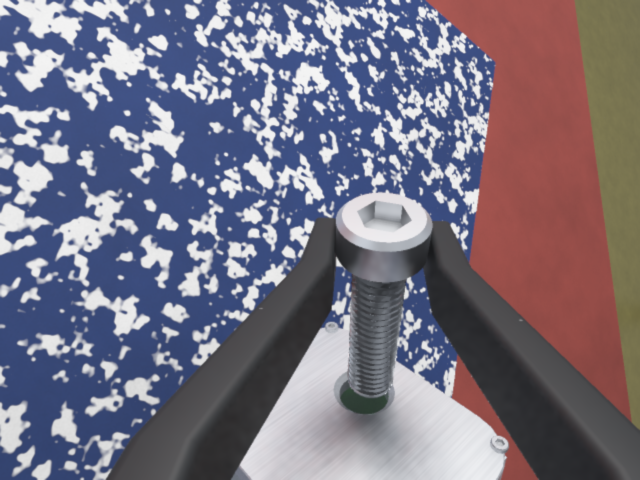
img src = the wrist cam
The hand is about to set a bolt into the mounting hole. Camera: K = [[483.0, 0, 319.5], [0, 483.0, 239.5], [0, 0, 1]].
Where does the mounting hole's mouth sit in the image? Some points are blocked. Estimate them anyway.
(364, 390)

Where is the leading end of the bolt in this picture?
(370, 379)

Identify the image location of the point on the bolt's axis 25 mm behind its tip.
(374, 331)

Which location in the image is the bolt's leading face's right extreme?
(390, 381)

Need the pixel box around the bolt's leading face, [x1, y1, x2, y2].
[349, 362, 390, 397]

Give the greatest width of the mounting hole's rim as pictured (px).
50 px

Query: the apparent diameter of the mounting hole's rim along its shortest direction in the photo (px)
38 px

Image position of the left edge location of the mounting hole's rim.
(339, 388)

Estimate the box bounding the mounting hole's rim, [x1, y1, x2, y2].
[339, 372, 389, 410]

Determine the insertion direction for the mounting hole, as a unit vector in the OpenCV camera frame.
[0.01, 0.87, 0.50]

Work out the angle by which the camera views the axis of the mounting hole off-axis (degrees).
43 degrees

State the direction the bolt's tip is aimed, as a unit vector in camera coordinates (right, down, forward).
[0.01, 0.78, 0.63]

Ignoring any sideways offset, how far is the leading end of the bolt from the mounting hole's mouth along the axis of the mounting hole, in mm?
4.6 mm

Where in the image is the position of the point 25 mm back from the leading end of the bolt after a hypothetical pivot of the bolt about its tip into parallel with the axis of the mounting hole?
(373, 323)

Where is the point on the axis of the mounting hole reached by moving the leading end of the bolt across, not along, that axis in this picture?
(364, 380)

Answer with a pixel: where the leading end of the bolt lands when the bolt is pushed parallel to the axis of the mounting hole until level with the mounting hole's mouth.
(369, 388)

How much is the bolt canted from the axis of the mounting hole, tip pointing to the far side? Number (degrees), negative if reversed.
9

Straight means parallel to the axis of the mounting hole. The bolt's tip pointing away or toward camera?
away

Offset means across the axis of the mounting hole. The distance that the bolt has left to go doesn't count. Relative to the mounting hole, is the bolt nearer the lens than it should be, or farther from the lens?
Farther

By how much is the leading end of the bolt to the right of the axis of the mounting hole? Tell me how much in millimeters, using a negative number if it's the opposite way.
1.8

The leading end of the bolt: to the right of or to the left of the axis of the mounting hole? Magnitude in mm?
right, 1.8 mm

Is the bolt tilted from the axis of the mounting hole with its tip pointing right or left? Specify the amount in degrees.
left, 1 degree

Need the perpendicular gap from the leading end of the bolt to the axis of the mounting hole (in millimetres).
2.1 mm
